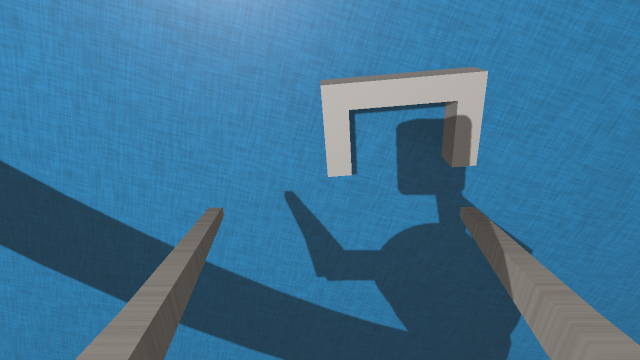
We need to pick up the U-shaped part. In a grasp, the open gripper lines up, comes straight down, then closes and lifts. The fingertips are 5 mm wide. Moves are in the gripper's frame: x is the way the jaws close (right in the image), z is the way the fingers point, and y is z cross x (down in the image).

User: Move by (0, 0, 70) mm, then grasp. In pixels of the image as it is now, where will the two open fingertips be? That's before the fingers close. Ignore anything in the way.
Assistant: (253, 152) and (416, 152)

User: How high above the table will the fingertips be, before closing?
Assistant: 12 mm

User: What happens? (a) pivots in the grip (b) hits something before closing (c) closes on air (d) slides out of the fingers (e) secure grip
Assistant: e
